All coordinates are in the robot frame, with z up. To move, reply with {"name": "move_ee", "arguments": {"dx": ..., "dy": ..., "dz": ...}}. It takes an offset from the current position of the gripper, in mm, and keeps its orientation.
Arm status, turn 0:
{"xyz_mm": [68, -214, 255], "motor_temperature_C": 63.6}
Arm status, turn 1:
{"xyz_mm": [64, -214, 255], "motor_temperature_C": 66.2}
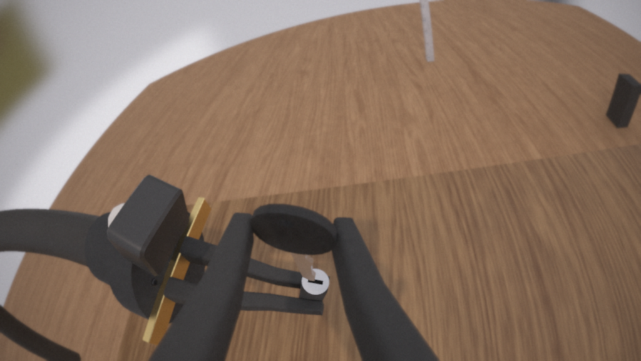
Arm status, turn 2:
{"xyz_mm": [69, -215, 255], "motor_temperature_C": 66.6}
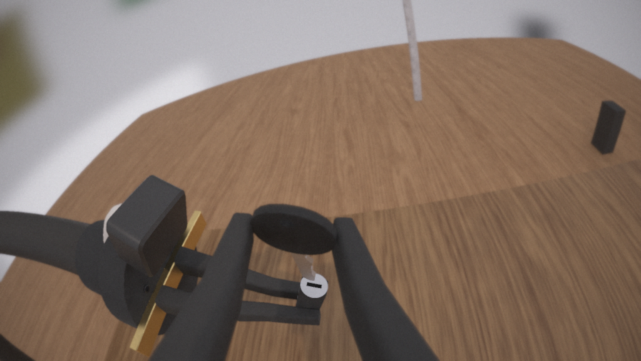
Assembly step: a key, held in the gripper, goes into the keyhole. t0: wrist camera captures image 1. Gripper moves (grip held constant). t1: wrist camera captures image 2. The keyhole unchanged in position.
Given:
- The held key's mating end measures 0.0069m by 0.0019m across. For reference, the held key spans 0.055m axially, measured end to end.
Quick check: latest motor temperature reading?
66.6 C
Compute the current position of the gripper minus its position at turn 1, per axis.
[5, -1, 0]
